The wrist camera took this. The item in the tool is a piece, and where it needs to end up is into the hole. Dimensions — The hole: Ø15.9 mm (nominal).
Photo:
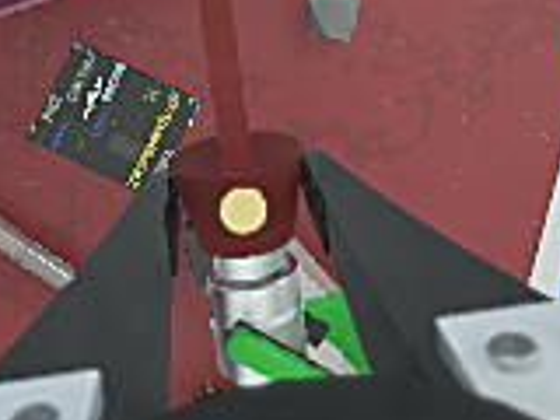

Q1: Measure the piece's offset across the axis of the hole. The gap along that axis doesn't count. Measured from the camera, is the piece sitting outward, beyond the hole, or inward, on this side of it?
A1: Inward

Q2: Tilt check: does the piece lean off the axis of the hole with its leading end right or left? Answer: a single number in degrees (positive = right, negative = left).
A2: 0

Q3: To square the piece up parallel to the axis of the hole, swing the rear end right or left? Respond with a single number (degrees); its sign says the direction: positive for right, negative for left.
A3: 0

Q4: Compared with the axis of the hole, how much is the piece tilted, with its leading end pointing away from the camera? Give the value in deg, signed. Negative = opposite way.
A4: 0

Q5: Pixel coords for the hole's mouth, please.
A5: [250, 266]

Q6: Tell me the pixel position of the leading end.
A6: [250, 263]

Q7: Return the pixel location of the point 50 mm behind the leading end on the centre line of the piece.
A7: [219, 36]

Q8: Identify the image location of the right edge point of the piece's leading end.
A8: [284, 258]

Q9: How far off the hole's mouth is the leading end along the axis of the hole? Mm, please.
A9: 4.6 mm

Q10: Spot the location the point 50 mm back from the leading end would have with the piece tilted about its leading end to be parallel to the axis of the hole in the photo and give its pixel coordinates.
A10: [219, 36]

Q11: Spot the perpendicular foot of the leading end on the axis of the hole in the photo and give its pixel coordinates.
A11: [248, 247]

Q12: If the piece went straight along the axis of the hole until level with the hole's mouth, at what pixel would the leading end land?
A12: [252, 283]
